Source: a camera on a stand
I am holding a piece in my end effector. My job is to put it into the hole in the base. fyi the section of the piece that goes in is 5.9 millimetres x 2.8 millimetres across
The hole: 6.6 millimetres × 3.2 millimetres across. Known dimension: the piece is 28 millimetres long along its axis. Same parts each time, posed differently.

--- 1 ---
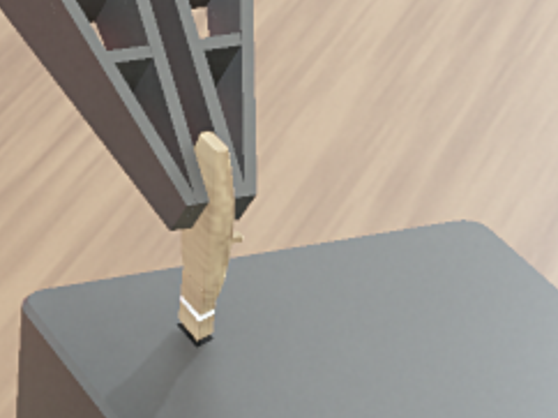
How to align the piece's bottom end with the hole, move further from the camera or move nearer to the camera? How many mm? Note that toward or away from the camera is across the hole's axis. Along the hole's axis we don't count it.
0 mm

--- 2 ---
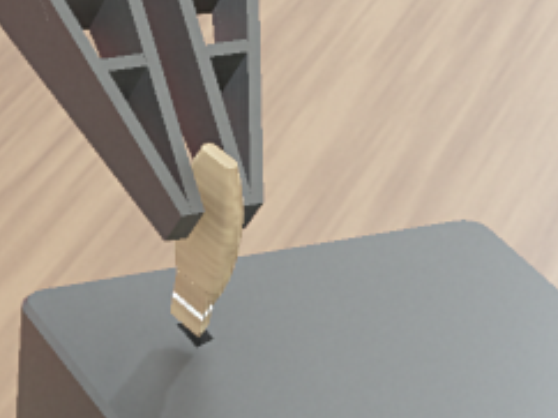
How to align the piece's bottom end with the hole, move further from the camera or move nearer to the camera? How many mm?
further, 1 mm

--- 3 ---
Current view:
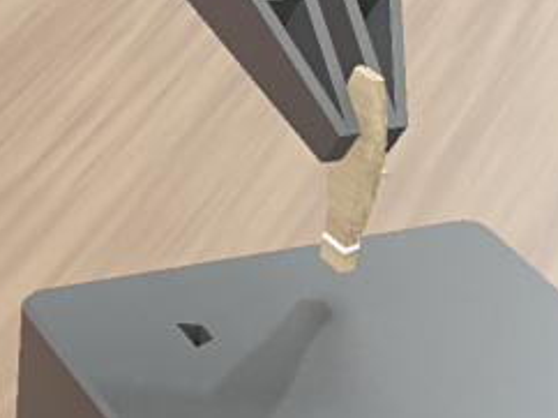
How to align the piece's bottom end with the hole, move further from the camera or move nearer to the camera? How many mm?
nearer, 17 mm
